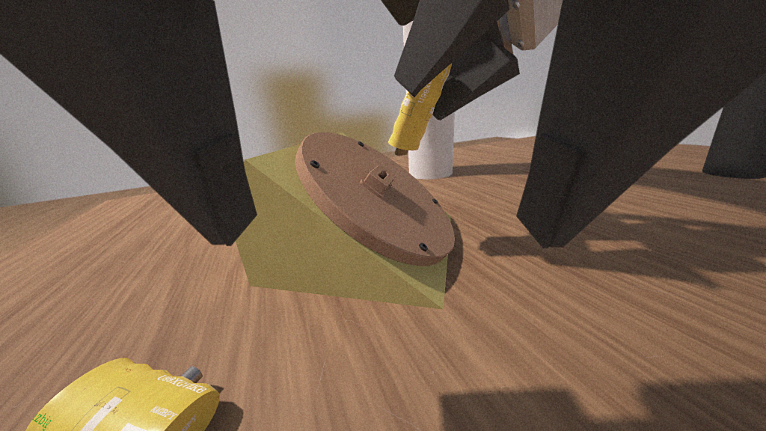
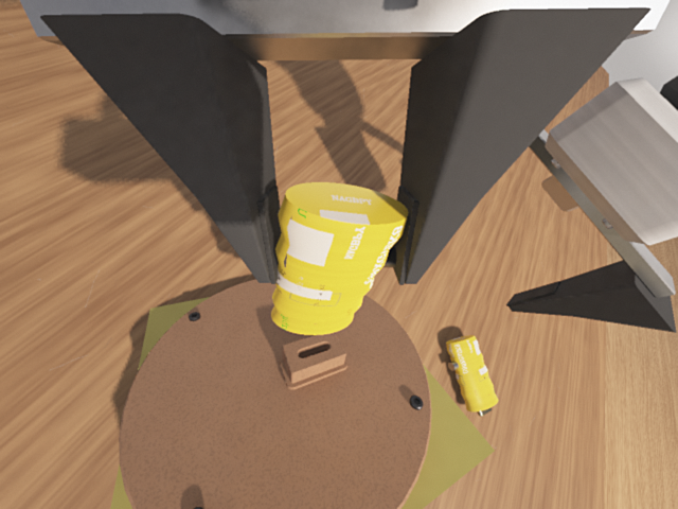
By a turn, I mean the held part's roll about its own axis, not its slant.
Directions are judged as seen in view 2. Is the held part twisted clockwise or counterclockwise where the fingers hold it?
counterclockwise
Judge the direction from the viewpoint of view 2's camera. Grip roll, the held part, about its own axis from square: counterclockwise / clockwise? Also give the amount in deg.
9° counterclockwise
